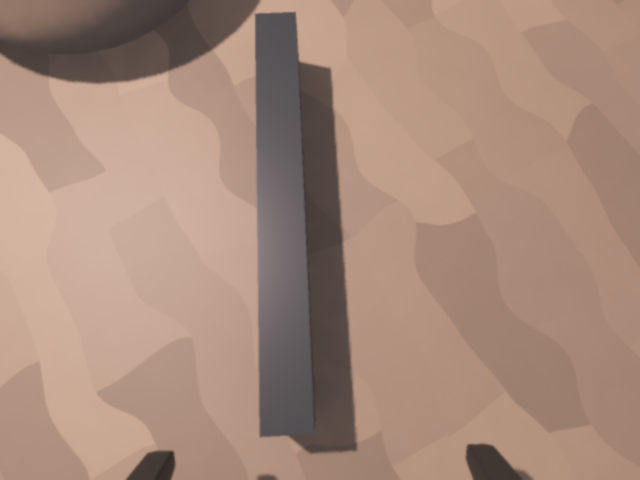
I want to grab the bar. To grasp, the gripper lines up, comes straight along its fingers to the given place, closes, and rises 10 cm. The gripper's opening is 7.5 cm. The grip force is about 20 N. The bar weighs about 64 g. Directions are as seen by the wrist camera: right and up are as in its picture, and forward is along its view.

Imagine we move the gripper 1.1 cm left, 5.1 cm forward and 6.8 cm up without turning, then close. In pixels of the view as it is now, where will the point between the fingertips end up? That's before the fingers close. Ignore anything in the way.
[292, 206]

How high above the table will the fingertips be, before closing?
1.3 cm

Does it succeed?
Yes.
